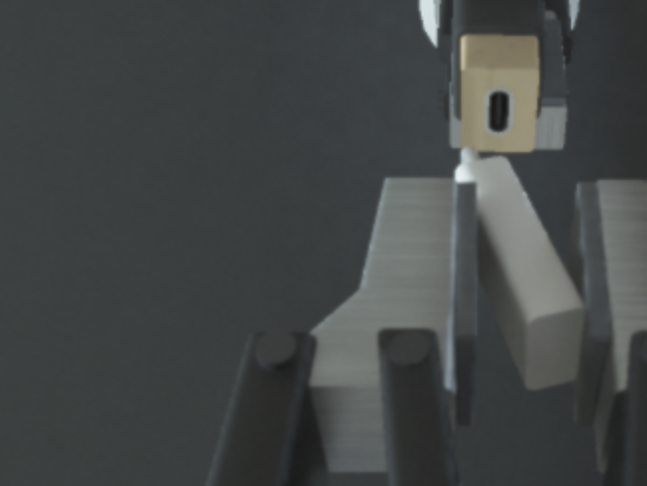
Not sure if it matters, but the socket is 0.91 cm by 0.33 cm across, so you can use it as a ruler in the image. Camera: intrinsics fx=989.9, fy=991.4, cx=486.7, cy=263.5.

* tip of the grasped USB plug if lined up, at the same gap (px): [499, 161]

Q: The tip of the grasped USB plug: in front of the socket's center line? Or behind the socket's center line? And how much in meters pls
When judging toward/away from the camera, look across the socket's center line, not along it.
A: 0.0011 m behind
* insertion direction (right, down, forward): [0.00, -0.78, 0.62]
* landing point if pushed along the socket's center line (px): [469, 117]
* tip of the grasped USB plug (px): [468, 167]
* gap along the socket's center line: 0.0112 m

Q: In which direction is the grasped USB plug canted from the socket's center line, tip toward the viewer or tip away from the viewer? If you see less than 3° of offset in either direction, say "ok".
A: away

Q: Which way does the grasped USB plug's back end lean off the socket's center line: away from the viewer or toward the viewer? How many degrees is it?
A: 9° toward

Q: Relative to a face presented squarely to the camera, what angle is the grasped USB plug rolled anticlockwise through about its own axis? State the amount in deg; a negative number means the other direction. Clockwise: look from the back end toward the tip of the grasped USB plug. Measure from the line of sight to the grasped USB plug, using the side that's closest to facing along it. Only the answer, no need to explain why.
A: -19

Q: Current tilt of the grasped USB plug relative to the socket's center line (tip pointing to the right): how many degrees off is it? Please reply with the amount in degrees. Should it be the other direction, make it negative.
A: -17
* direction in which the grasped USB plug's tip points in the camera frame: [-0.29, -0.65, 0.70]
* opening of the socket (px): [498, 111]
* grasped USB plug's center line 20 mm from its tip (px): [507, 249]
